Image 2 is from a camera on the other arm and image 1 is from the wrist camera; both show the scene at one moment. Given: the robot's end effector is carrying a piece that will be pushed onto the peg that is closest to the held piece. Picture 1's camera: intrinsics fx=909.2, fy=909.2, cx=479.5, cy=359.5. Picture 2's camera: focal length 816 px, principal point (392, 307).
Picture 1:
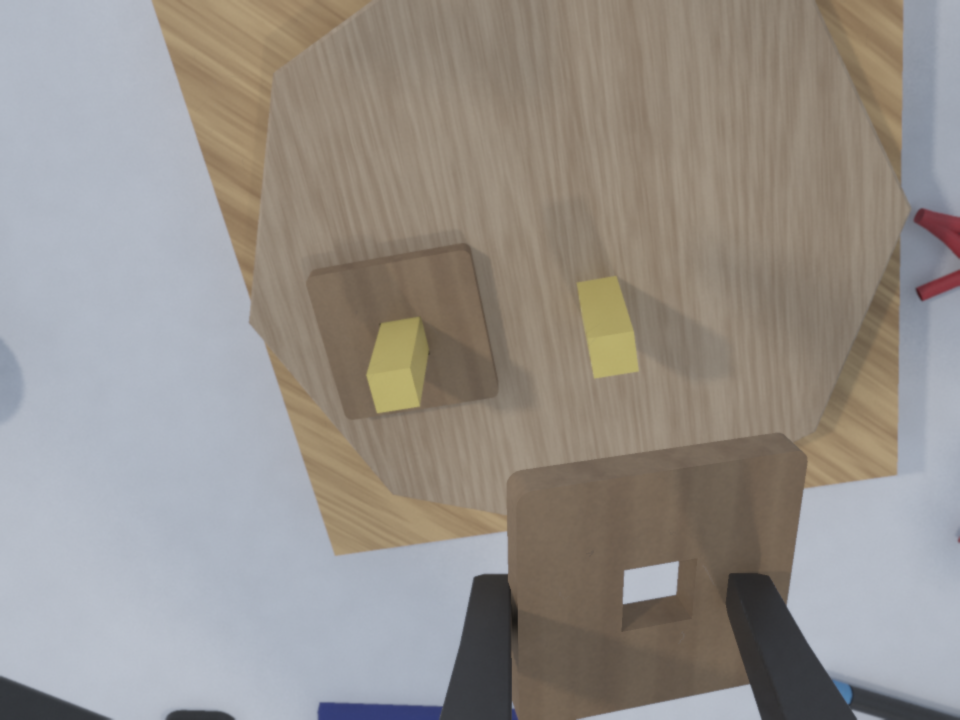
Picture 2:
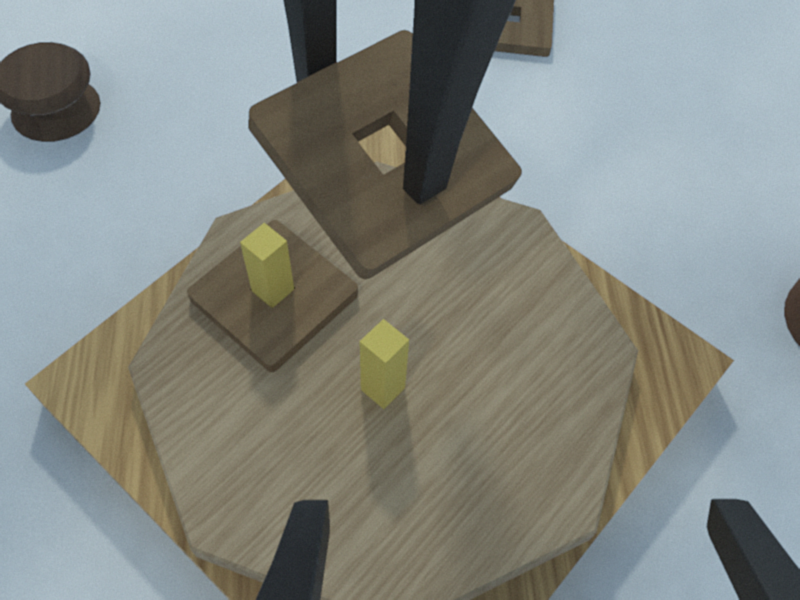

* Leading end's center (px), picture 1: (643, 571)
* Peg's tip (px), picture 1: (613, 355)
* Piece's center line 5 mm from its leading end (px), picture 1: (657, 593)
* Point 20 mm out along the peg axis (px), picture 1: (625, 401)
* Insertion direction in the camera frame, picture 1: [0.02, -0.45, 0.89]
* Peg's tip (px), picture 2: (384, 340)
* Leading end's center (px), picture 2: (383, 156)
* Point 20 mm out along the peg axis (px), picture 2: (385, 303)
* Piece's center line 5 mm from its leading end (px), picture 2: (388, 142)
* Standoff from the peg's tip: 71.7 mm
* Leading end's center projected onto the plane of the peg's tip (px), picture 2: (380, 328)
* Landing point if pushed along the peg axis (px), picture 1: (596, 349)
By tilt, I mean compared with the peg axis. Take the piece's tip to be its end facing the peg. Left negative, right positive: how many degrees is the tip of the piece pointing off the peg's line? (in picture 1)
-14°
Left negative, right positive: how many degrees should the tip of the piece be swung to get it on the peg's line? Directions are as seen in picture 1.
14°
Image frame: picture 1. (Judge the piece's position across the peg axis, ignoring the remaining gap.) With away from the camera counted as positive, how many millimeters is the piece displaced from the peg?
-2.2 mm
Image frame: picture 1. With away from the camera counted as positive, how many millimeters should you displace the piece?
2.2 mm
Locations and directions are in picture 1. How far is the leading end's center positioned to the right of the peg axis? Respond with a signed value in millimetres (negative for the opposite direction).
-3.3
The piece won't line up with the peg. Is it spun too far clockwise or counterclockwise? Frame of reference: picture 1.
It's spun 10° too far clockwise.
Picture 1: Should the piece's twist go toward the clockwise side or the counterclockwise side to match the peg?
counterclockwise
